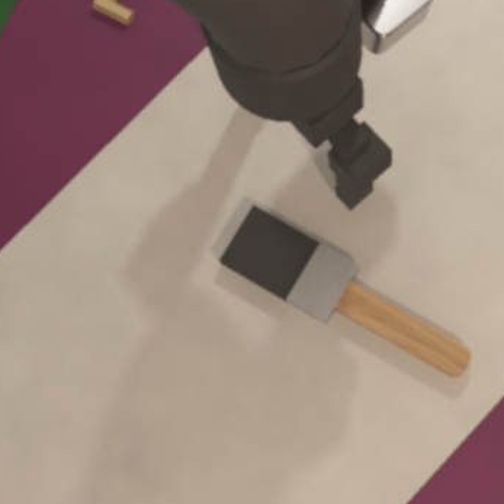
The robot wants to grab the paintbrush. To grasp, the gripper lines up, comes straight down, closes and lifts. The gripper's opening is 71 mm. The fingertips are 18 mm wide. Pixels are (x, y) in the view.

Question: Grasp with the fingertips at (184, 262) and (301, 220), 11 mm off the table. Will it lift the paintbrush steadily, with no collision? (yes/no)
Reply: no
